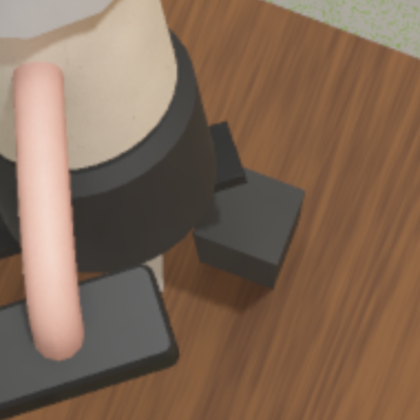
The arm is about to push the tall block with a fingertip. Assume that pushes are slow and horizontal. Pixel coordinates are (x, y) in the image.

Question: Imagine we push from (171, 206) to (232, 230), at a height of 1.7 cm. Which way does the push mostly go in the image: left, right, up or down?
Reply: right

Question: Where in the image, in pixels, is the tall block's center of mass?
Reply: (249, 228)

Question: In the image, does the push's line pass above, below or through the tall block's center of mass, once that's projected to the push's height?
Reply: Through it

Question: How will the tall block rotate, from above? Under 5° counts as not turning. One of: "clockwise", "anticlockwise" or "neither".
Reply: neither
